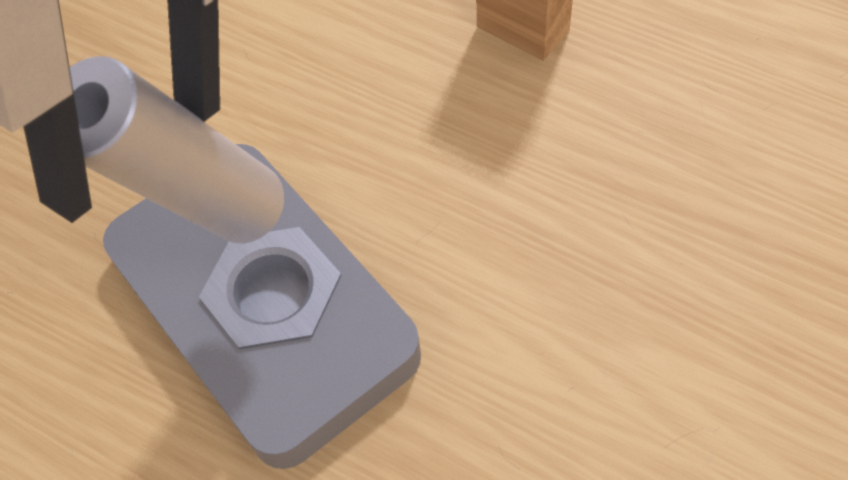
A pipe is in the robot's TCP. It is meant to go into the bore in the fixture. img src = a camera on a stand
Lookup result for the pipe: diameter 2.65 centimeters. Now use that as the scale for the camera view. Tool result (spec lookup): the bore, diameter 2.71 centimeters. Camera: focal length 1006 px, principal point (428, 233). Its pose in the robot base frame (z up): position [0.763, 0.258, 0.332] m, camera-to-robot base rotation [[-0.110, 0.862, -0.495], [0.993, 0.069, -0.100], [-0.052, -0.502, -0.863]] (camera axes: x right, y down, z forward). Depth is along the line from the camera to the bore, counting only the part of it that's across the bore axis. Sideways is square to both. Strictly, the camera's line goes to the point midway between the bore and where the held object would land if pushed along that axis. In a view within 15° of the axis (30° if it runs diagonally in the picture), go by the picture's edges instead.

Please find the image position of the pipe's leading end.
(246, 203)
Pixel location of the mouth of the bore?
(269, 285)
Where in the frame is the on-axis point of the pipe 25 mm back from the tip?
(206, 178)
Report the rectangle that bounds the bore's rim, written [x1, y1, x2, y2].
[232, 251, 307, 319]
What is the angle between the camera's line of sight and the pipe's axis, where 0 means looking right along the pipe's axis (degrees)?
33
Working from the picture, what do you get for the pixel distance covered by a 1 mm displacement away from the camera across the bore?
2.5
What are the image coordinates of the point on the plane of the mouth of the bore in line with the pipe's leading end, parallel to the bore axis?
(273, 271)
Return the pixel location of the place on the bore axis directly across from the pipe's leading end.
(242, 217)
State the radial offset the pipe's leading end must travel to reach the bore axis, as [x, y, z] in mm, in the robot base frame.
[5.3, -0.1, 0.0]
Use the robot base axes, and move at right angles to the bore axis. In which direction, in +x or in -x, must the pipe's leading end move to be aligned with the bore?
+x
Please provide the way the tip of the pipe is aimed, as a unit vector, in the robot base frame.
[-0.26, 0.22, -0.94]
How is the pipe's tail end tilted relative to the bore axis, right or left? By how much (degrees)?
19 degrees left
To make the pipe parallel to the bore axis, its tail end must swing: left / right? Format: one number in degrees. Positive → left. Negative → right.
-19
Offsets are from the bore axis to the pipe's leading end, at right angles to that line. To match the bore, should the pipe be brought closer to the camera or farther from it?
Closer
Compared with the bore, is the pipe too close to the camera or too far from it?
Too far
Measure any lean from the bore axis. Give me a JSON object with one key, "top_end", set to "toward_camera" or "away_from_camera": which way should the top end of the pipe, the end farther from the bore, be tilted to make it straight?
{"top_end": "away_from_camera"}
